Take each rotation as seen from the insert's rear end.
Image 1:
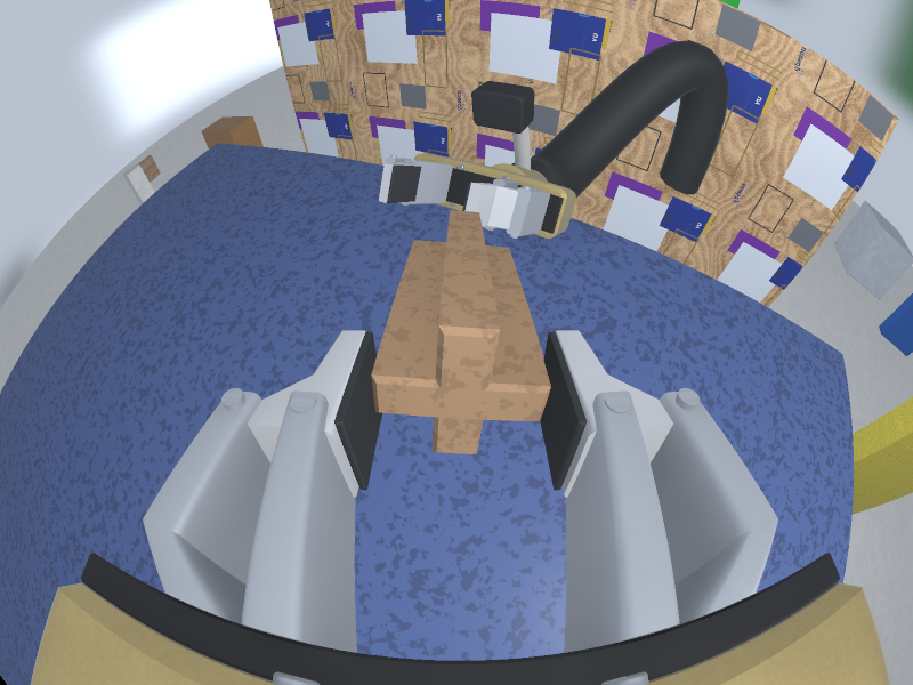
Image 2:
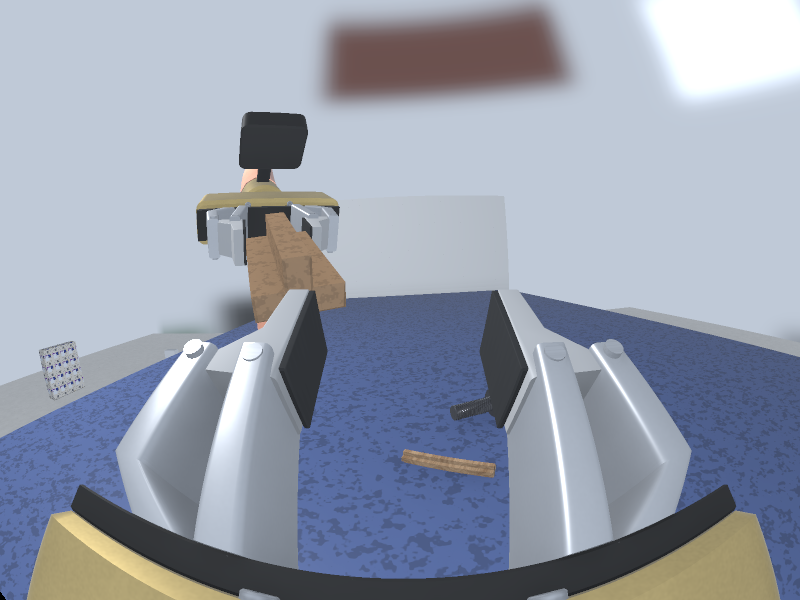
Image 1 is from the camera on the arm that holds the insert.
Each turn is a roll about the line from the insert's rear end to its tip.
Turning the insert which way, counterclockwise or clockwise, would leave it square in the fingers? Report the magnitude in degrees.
5° counterclockwise

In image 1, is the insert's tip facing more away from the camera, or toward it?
away

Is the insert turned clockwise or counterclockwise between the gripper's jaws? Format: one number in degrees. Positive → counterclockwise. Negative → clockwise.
-5
